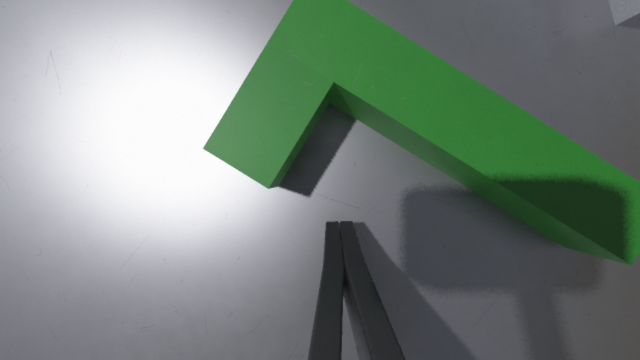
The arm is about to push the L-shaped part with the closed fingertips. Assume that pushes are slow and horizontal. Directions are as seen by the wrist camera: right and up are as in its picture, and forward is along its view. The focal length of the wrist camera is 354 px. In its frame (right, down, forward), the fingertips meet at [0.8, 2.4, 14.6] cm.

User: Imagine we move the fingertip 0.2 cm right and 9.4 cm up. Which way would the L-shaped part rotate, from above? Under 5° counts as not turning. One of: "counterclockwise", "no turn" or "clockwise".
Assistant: clockwise
